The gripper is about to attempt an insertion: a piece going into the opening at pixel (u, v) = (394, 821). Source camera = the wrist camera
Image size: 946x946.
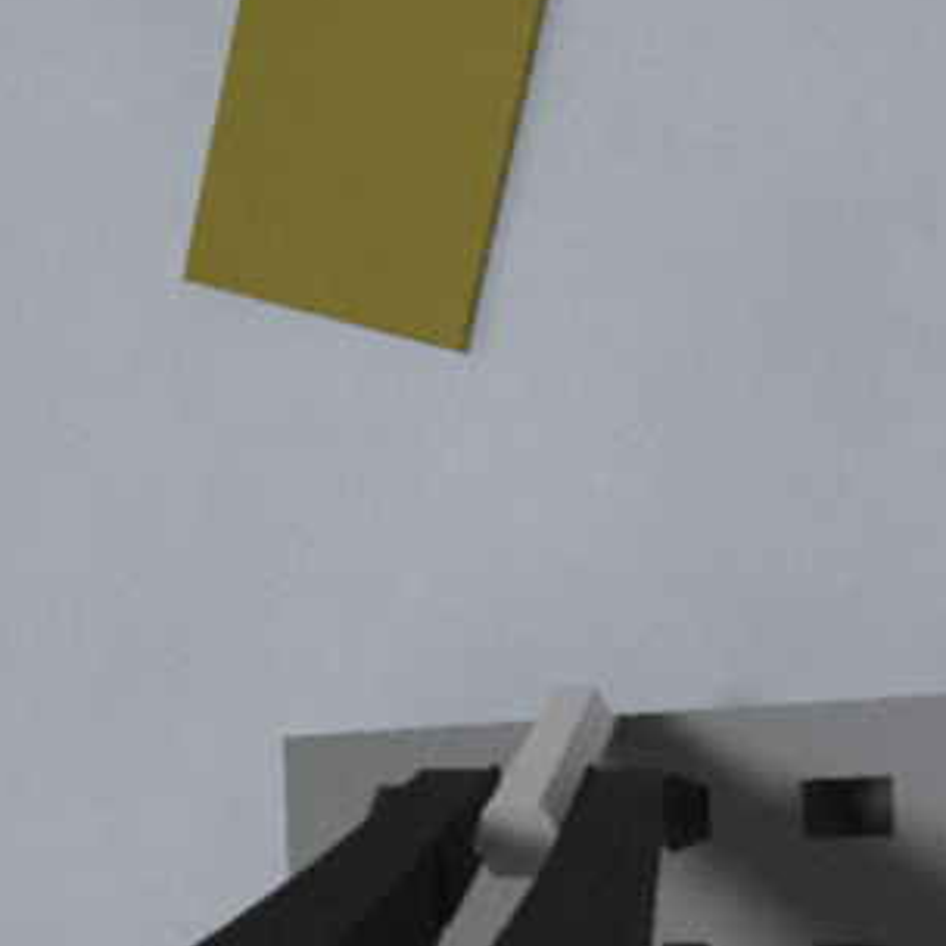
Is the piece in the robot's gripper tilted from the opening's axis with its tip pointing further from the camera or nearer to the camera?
further
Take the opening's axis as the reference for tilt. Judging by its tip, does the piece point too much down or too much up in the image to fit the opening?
up
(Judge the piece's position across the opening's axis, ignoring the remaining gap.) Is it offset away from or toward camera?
Toward
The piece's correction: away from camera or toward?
Away from the camera.
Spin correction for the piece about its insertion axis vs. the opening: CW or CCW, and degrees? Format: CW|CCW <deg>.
CCW 7
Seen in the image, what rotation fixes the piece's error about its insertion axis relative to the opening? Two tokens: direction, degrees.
anticlockwise 7
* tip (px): (577, 718)
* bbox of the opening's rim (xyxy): [366, 785, 423, 857]
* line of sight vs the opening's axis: 44 deg
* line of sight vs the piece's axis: 18 deg
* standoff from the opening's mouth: 0.004 m
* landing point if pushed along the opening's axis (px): (602, 718)
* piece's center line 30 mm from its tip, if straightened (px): (368, 720)
